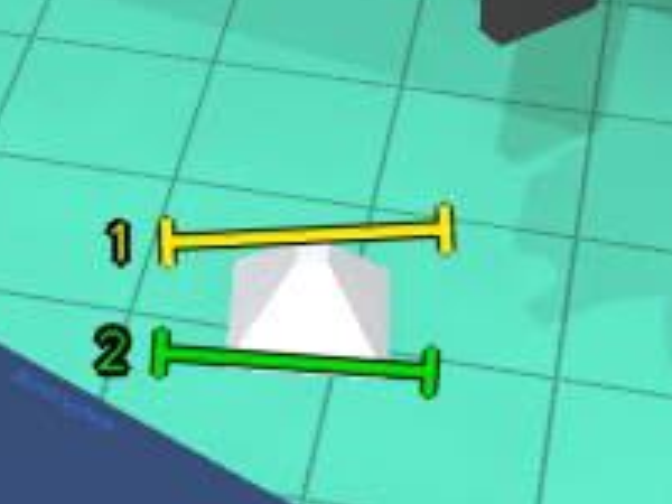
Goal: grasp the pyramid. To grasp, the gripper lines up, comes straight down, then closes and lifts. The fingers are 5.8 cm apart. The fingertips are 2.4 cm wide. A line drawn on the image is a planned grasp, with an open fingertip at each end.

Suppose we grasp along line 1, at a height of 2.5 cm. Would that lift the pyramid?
No.
